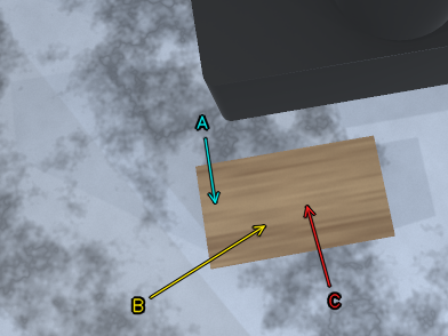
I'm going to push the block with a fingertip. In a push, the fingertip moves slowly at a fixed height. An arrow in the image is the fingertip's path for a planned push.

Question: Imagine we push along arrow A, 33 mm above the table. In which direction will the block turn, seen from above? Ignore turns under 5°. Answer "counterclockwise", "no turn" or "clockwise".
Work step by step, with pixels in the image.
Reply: The push goes from (205, 138) to (215, 202).
In the image, it goes mostly down.
The center of mass is at (292, 206).
The push's line passes left of the center of mass.
Pushing down, left of the center of mass, turns it counterclockwise.
Answer: counterclockwise
